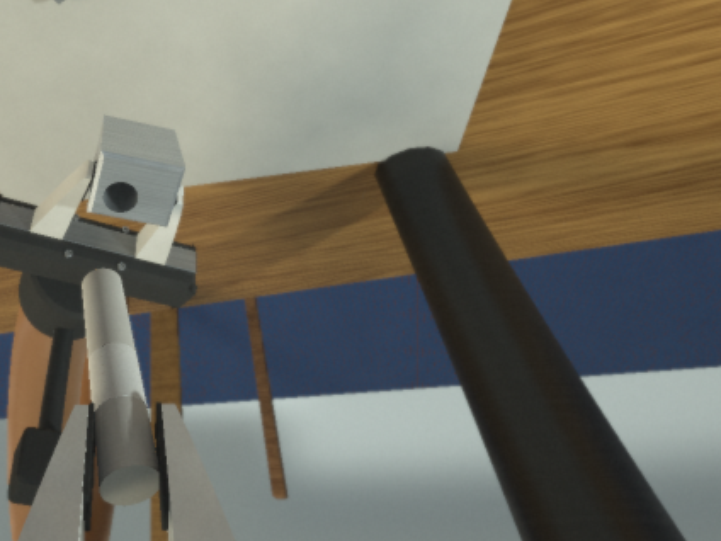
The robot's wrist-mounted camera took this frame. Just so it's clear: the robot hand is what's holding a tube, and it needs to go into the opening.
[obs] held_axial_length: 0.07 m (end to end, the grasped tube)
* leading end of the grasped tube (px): [101, 282]
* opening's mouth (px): [120, 197]
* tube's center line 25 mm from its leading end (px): [109, 335]
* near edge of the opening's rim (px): [121, 182]
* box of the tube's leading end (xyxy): [83, 268, 119, 296]
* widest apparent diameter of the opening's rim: 35 px
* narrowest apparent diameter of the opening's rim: 30 px
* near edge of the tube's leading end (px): [101, 268]
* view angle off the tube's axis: 41°
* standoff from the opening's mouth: 0.0650 m
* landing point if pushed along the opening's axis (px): [106, 194]
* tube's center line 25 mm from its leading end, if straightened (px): [98, 335]
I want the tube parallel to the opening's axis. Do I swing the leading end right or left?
right
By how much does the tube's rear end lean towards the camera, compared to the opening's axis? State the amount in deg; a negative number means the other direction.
0
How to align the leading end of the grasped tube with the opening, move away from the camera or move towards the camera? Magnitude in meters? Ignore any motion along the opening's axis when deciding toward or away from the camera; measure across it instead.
0.0014 m away
